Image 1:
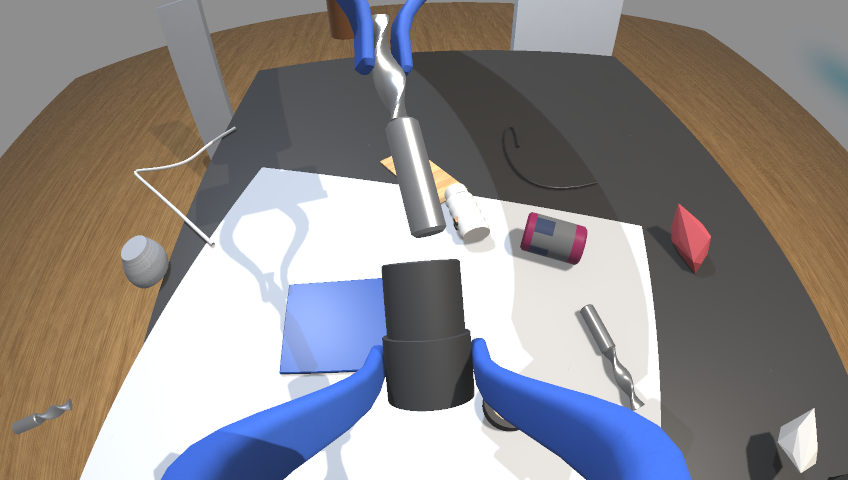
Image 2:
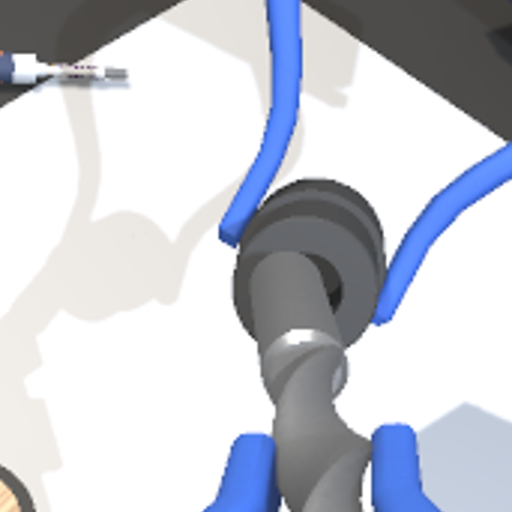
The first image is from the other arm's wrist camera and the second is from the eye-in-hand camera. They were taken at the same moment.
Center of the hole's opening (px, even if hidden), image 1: (420, 262)
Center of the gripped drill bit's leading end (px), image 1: (429, 234)
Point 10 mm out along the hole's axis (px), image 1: (417, 230)
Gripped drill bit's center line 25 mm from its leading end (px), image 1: (410, 158)
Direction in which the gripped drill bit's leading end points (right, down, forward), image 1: [0.24, 0.96, -0.13]
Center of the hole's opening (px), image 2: (304, 290)
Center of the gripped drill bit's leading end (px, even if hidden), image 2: (285, 283)
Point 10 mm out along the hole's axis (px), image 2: (301, 303)
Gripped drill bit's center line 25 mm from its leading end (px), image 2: (297, 339)
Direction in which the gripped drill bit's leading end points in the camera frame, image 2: [-0.08, -0.19, 0.98]
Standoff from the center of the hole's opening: 8.4 mm
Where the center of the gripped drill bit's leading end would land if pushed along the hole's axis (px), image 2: (288, 273)
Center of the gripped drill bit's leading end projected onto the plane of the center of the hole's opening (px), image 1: (432, 261)

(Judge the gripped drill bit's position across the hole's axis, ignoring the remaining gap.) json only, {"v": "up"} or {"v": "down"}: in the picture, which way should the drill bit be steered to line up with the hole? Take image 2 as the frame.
{"v": "down"}

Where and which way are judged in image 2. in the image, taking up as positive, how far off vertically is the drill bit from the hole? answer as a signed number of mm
+2.8 mm

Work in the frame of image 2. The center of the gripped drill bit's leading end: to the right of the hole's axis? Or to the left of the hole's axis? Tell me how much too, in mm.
2.6 mm left

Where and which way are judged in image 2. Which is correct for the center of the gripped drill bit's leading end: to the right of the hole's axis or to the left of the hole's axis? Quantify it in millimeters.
2.6 mm left

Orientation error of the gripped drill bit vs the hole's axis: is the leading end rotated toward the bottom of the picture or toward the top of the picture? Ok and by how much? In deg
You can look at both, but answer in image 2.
6° up

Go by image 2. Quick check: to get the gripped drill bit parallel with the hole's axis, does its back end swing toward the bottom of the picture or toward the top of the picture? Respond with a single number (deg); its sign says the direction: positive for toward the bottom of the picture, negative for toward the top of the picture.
-6

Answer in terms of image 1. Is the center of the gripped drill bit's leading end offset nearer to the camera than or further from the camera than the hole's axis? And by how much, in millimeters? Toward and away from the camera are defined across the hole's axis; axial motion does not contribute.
1.4 mm nearer

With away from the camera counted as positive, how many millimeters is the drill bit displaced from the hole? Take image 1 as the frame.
-1.4 mm
